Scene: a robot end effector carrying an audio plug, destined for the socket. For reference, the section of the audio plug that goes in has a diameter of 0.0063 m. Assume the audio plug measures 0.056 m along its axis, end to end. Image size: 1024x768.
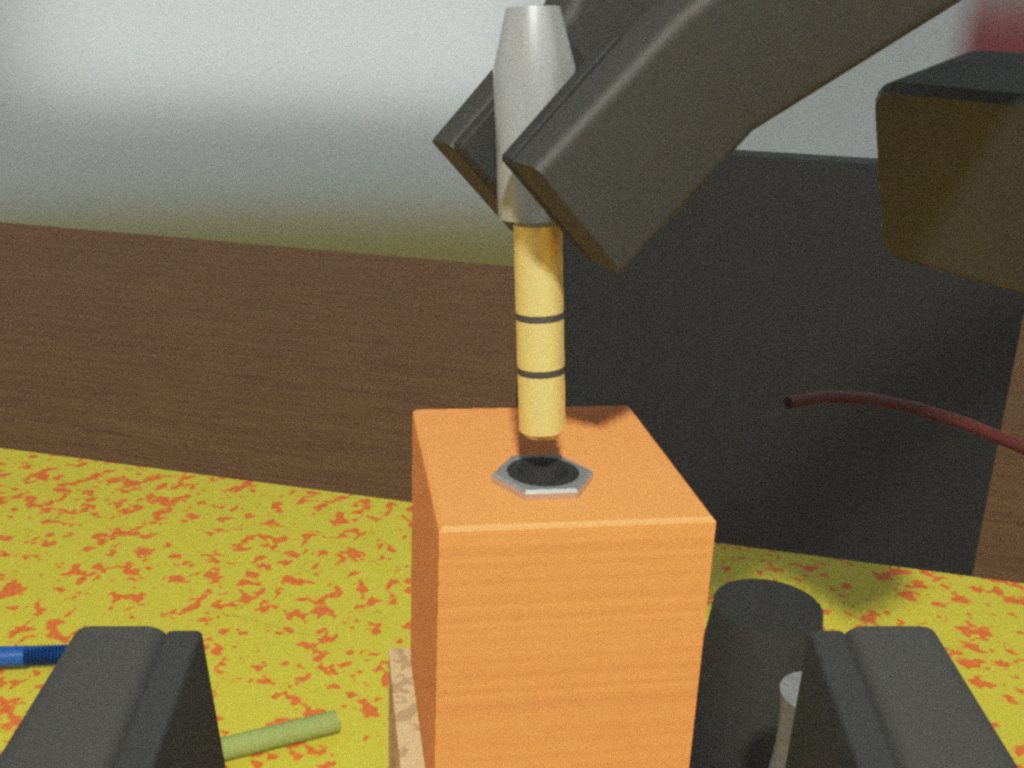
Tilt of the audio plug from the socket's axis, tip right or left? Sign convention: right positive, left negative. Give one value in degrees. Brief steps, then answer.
Tip at (542, 435)
50 mm back along its center line: (533, 54)
If it were straight, that would be at (562, 55)
The difference has a component of 28.3 px left
At about 8.13 px/mm, that's 28.3 / 8.13 = 3.5 mm
Its top leans asin(3.5 / 50) = 4° that way, so its tip points right
Final answer: +4
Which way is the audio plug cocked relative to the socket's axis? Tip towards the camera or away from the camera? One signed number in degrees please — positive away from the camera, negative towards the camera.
-2
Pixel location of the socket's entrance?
(543, 471)
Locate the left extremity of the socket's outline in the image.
(517, 470)
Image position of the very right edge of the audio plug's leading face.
(558, 434)
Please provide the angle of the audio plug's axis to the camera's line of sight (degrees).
70°
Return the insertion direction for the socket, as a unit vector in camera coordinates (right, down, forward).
[-0.04, 0.95, 0.32]
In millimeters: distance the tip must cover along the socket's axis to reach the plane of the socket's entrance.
5.4 mm
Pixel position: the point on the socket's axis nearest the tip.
(544, 435)
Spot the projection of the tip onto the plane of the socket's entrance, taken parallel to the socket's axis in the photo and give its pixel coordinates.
(540, 471)
